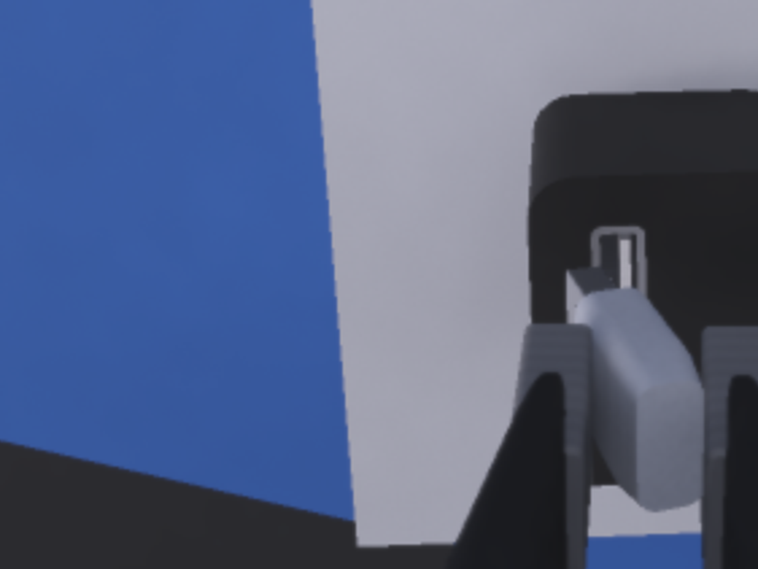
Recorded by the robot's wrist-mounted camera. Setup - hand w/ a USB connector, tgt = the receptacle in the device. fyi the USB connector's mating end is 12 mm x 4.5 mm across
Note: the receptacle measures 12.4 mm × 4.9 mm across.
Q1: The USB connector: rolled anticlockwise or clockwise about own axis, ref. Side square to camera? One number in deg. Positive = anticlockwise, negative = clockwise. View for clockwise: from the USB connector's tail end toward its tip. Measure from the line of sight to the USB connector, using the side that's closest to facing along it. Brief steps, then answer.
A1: Across its tip, its midline runs from (566, 315) to (601, 310)
Square to the camera, that would run from (569, 323) to (599, 302)
So it's rolled about 29° clockwise
Answer: -29
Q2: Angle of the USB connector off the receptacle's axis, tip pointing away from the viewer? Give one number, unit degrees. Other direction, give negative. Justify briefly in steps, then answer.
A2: Tip at (584, 313)
30 mm back along its center line: (658, 426)
If it were straight, that would be at (586, 470)
The difference has a component of 32.6 px toward the viewer
At about 8.08 px/mm, that's 32.6 / 8.08 = 4.0 mm
Its tail end leans asin(4.0 / 30) = 8° that way, so its tip points away from the viewer
Answer: +8
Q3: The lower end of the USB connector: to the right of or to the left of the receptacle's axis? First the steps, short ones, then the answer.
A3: Tip at (584, 313), receptacle at (618, 275)
Gap along the axis ≈ 9.4 mm
Pushed straight in, it lands at (583, 273)
Its miss has a component of 34.8 px to the left
Scale that way ≈ 7.67 px/mm
Offset = 34.8 / 7.67 = 4.5 mm
Answer: Left
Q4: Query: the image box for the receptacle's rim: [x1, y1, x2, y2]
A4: [599, 232, 637, 317]
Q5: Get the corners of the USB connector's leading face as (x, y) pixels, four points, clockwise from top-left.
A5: (565, 269), (600, 265), (602, 355), (568, 361)
